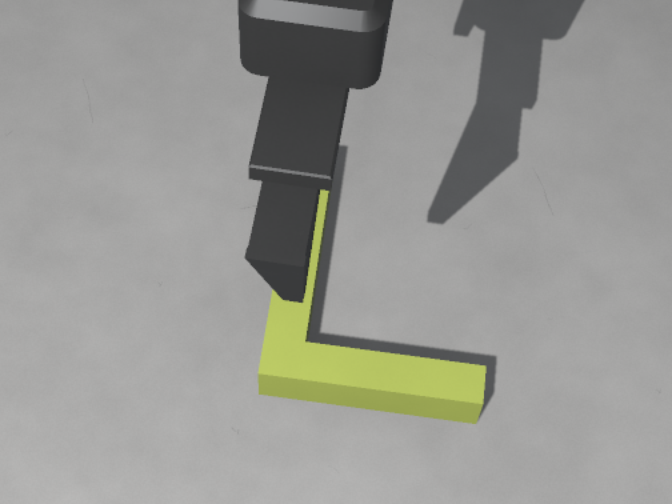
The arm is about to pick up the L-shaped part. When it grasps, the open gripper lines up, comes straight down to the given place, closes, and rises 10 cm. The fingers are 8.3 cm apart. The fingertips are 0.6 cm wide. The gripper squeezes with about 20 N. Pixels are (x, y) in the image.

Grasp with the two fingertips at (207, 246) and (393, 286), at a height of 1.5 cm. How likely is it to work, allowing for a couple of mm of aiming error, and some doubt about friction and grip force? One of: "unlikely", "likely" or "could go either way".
likely
